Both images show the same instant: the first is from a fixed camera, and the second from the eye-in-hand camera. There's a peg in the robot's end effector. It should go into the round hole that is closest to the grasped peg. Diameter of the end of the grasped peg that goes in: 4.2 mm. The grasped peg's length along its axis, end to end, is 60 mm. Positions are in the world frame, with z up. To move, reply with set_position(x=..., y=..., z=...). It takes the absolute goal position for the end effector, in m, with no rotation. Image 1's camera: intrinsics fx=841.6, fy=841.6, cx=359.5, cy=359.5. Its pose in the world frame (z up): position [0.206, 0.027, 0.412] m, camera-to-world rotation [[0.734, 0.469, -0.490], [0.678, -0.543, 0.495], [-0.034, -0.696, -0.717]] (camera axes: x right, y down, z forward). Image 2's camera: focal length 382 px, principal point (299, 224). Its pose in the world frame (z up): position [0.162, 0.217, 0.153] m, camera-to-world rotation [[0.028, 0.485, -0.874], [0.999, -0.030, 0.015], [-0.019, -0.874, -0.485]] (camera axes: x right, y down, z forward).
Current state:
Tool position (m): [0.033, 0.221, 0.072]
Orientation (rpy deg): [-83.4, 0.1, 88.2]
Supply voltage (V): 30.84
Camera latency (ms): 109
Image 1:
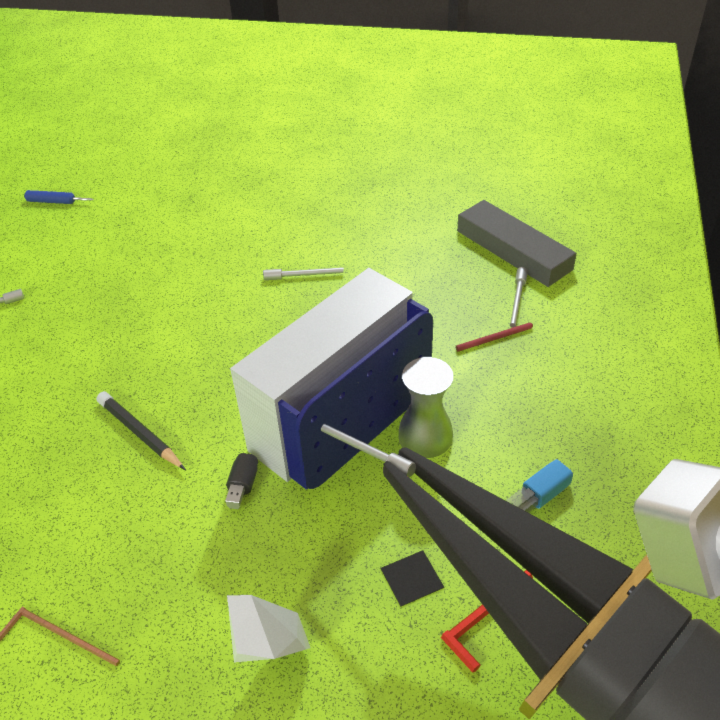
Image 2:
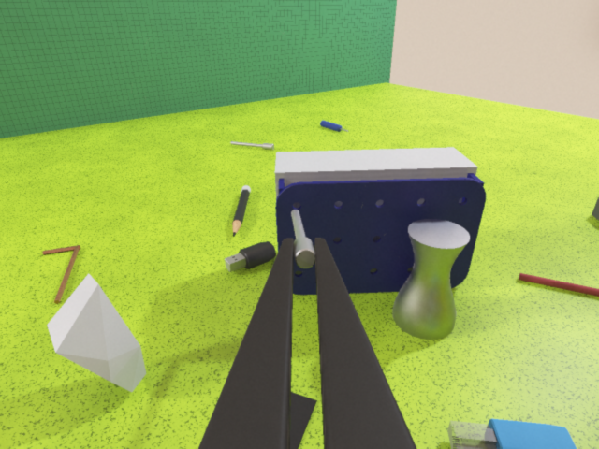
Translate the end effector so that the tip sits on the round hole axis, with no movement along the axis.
set_position(x=0.033, y=0.222, z=0.072)
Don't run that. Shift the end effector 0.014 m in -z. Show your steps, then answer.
Now at [0.033, 0.221, 0.072]
Move by [0.000, 0.000, -0.014]
x: 0.033 + 0.000 = 0.033
y: 0.221 + 0.000 = 0.221
z: 0.072 - 0.014 = 0.058
=> set_position(x=0.033, y=0.221, z=0.058)
